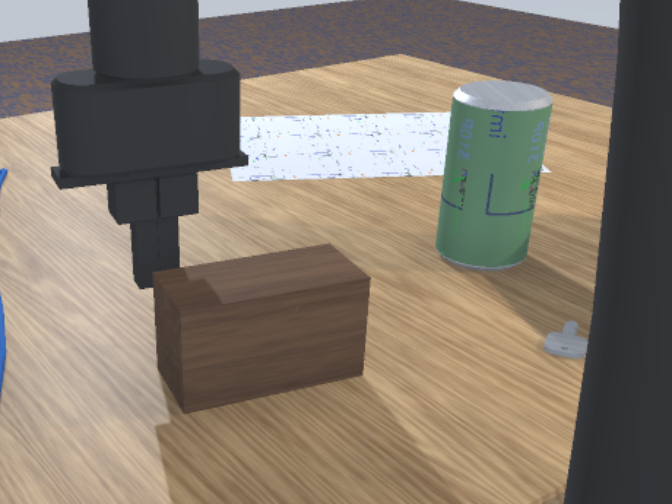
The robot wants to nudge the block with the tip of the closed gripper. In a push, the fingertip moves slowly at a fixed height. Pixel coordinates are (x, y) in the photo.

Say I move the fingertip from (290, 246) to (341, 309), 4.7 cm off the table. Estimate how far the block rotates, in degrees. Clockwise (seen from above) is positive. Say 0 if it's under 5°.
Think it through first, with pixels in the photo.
In the photo, it goes mostly down.
The center of mass is at (260, 325). Projected to the push's height, it's at (260, 301).
The push's line passes right of the center of mass.
Pushing down, right of the center of mass, turns it clockwise.
Answer: 45
